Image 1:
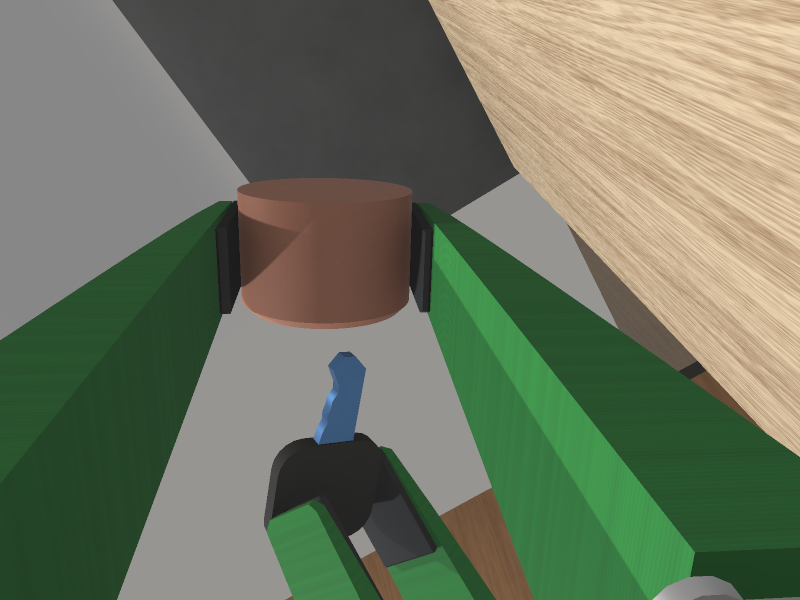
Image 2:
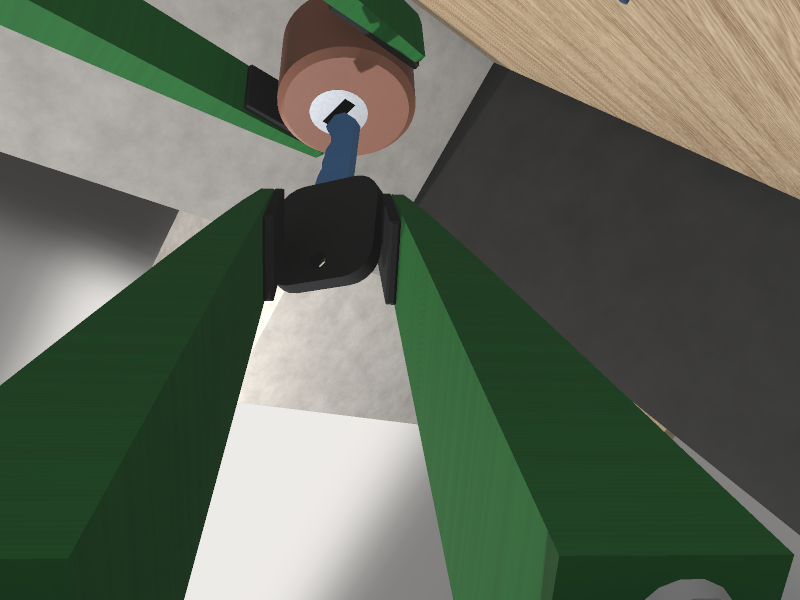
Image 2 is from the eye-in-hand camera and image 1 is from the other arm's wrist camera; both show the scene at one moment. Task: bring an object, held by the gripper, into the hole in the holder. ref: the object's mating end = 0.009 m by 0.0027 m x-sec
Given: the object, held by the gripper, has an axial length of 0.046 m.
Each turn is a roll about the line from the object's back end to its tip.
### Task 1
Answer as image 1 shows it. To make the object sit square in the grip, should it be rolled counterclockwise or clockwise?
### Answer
counterclockwise
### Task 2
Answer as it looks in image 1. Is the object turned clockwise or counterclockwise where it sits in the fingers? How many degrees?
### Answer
clockwise, 29 degrees
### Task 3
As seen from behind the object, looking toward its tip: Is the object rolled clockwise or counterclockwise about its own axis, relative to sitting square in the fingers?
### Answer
counterclockwise
